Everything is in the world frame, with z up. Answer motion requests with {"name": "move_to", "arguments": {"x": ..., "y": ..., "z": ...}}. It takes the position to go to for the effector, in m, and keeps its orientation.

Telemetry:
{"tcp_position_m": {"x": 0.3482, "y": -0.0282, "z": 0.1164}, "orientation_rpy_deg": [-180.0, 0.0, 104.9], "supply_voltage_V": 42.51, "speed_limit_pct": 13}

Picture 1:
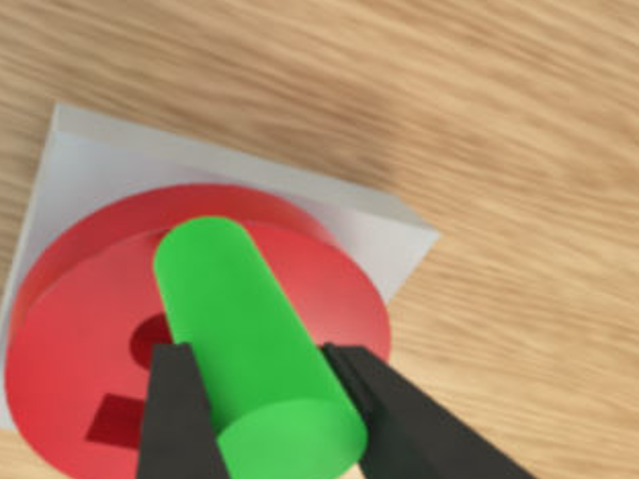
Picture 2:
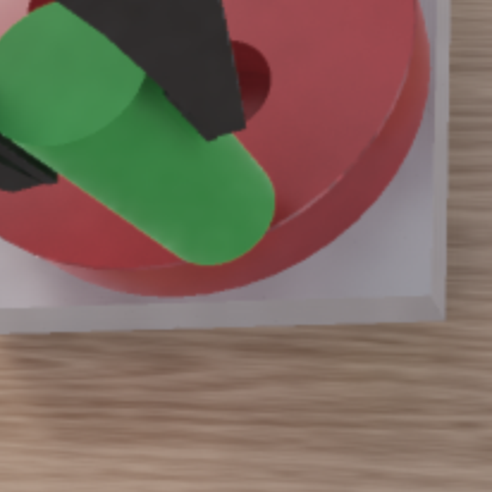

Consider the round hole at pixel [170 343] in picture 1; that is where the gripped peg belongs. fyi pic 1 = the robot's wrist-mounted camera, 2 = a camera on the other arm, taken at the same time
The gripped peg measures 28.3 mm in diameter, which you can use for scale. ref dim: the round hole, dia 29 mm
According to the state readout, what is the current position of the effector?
{"x": 0.3482, "y": -0.0282, "z": 0.1164}
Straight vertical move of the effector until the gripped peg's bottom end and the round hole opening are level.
{"name": "move_to", "arguments": {"x": 0.3482, "y": -0.0282, "z": 0.1050}}
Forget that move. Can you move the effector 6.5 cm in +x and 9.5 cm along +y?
{"name": "move_to", "arguments": {"x": 0.4132, "y": 0.0668, "z": 0.1164}}
